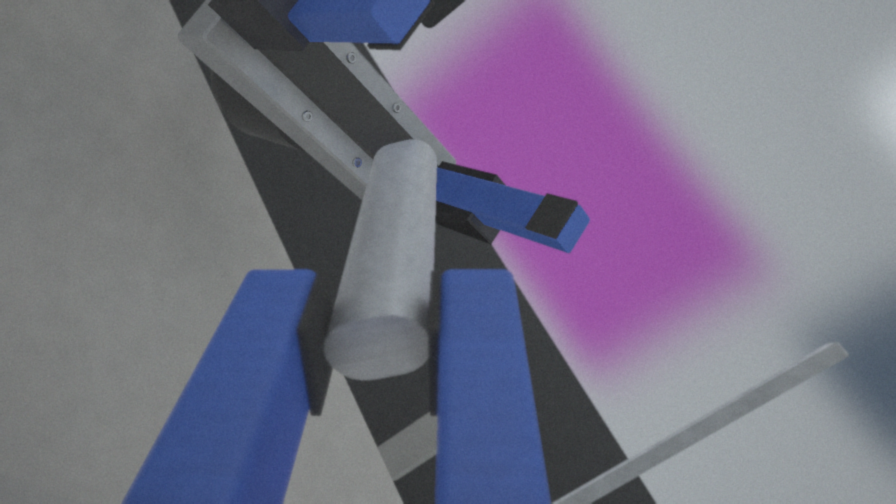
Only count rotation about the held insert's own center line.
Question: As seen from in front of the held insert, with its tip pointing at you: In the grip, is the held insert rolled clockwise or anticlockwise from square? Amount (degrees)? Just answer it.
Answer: clockwise, 14°
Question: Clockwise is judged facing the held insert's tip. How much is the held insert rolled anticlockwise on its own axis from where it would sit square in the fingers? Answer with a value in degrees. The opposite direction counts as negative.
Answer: -14
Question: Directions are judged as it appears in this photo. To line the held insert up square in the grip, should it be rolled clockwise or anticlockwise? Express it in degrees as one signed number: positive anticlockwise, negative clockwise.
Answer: -14
